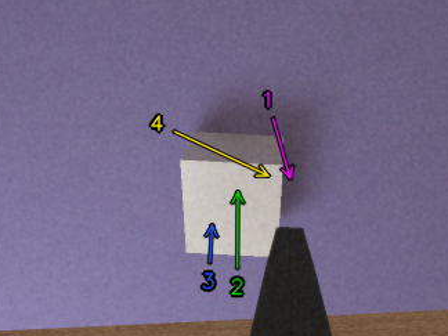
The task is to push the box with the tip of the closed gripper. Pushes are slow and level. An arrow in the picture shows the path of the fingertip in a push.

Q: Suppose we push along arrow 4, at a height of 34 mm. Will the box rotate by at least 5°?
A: Yes
